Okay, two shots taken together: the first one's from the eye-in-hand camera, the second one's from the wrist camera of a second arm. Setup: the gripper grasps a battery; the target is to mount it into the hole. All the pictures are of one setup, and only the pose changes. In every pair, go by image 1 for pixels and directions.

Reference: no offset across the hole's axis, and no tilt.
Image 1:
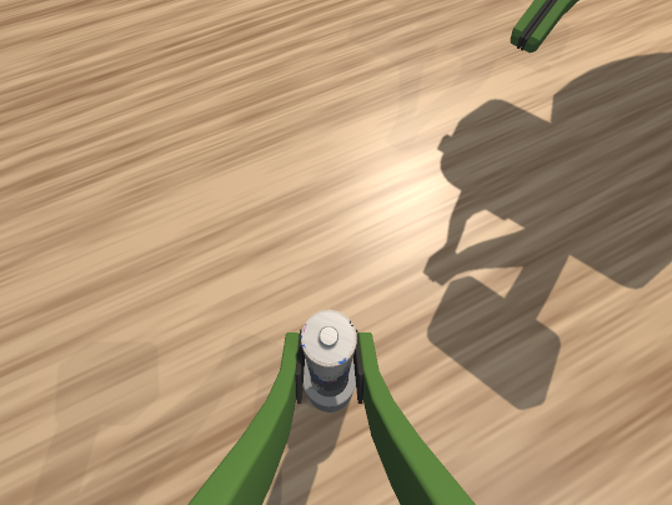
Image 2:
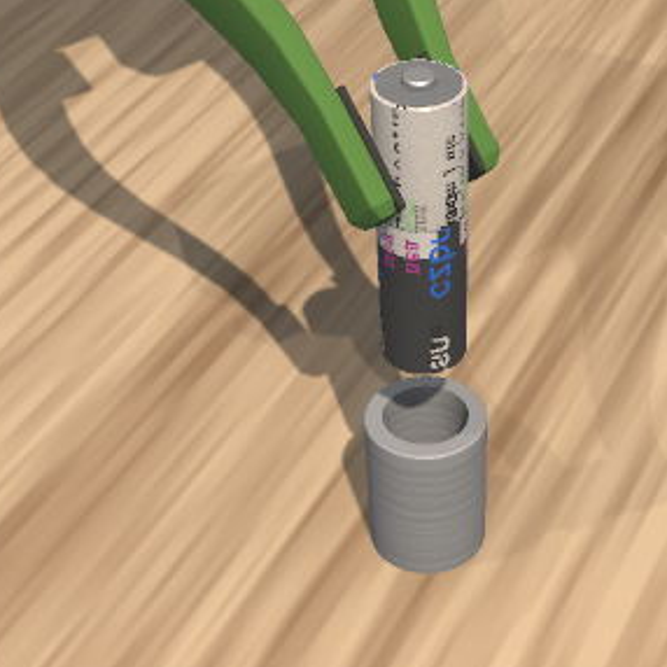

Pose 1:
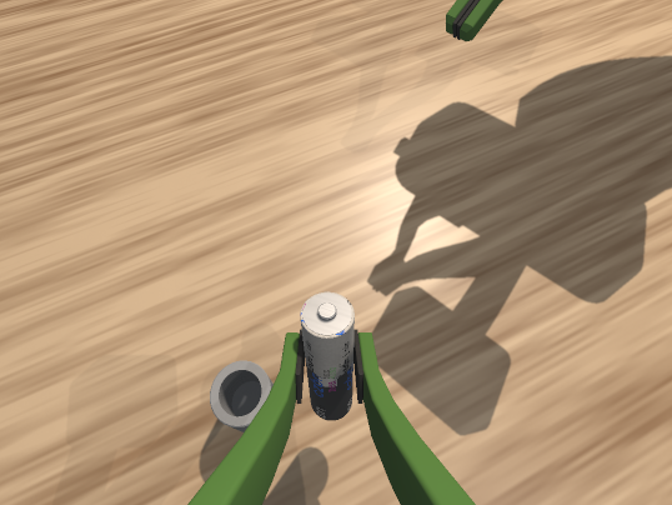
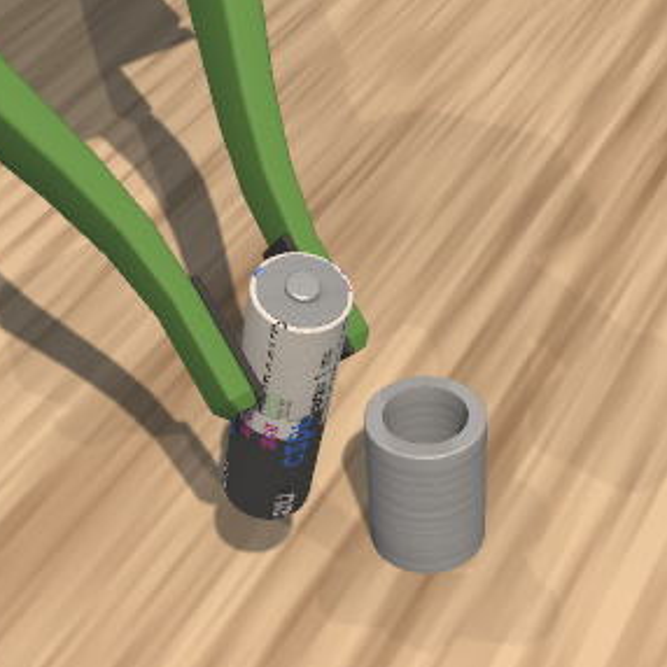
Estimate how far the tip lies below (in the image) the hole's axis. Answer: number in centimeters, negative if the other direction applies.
0.3

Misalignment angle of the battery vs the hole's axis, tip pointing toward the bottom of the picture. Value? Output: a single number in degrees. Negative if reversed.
17

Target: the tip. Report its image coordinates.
(331, 399)

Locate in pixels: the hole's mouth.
(240, 392)

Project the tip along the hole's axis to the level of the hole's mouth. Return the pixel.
(331, 400)

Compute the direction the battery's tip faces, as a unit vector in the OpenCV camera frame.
[0.05, 0.76, 0.65]

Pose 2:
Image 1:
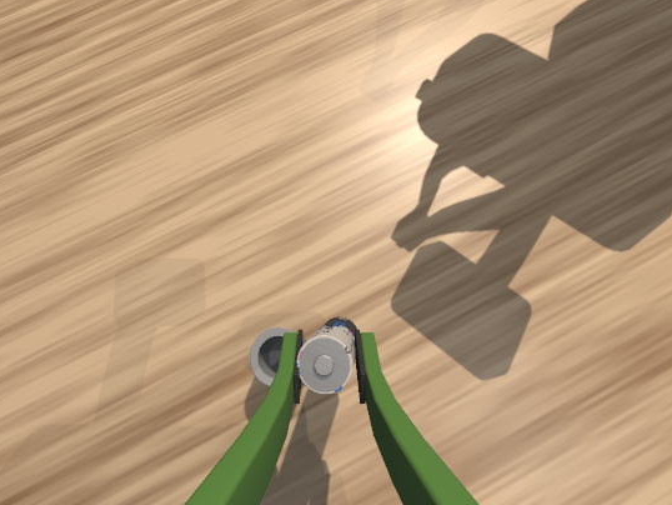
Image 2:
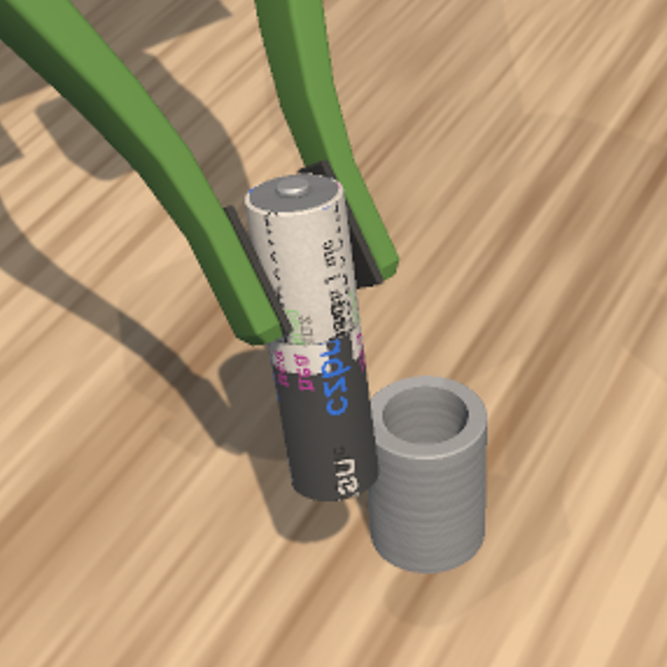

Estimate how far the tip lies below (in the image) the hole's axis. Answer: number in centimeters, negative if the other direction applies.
-0.7

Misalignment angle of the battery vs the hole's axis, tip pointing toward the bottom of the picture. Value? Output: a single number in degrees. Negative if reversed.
-11

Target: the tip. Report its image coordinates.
(339, 336)

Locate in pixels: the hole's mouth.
(277, 356)

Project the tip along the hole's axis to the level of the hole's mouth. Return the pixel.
(340, 337)

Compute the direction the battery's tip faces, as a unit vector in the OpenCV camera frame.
[0.14, 0.17, 0.98]

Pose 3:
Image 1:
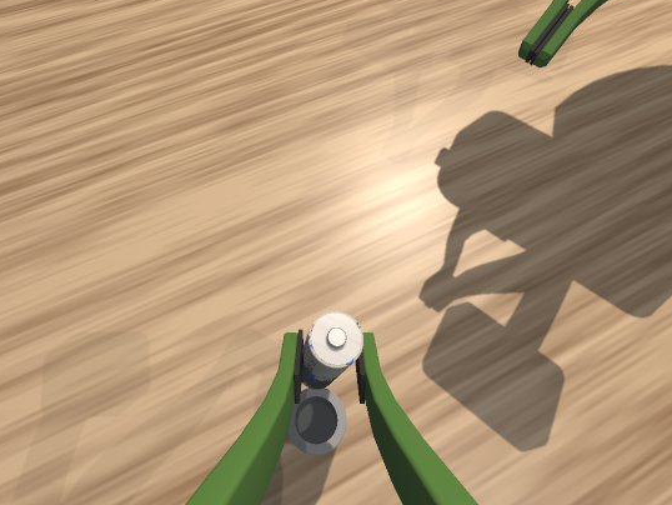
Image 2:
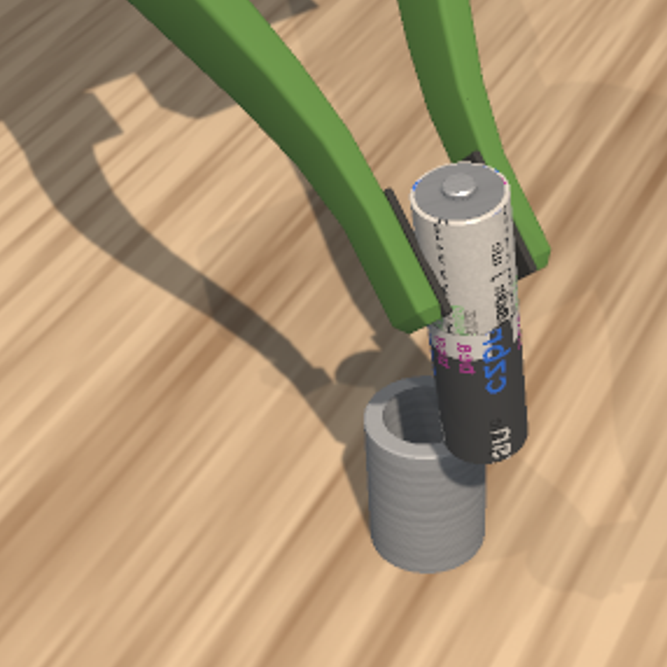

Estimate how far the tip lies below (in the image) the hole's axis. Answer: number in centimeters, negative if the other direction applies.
-1.6

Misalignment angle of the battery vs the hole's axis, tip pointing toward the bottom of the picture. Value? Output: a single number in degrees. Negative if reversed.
-1

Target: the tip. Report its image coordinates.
(316, 368)

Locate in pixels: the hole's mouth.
(316, 419)

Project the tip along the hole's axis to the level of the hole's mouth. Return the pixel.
(316, 371)

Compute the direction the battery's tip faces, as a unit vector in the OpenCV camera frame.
[-0.10, 0.49, 0.86]

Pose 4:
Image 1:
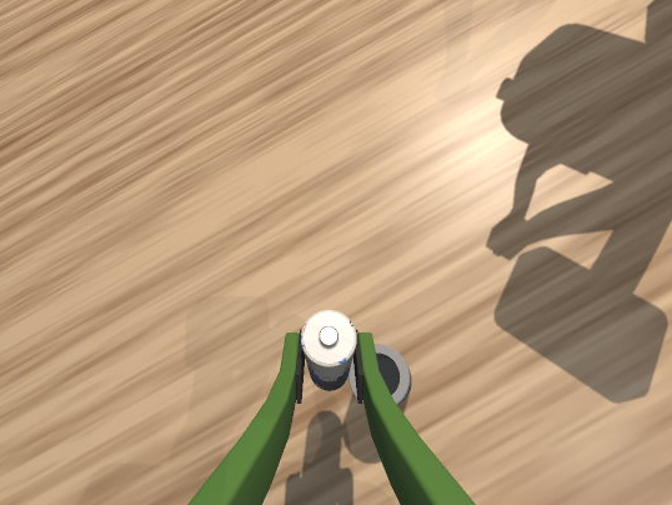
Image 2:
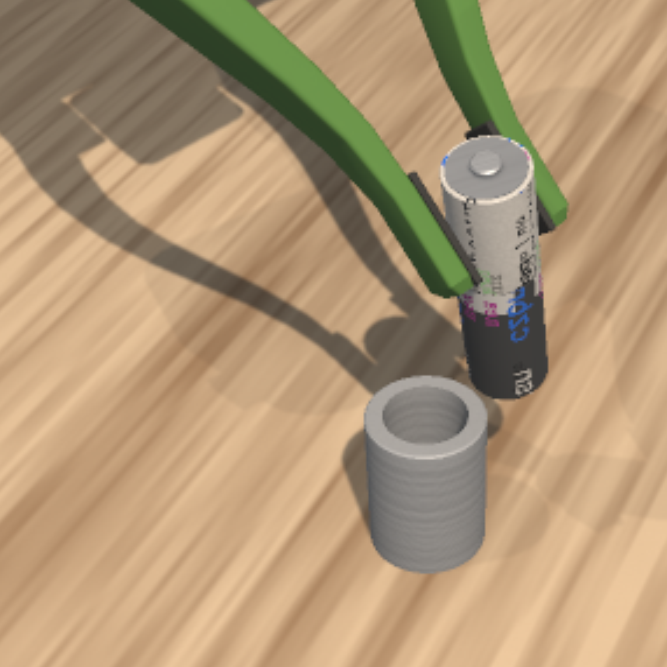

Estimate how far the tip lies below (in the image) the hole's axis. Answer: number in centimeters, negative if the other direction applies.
-0.2

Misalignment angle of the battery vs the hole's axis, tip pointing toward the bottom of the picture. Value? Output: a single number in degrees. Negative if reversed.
6

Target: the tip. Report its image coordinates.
(329, 369)

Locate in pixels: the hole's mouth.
(378, 375)

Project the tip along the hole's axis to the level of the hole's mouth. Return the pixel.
(330, 369)

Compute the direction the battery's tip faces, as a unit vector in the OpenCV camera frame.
[0.03, 0.51, 0.86]
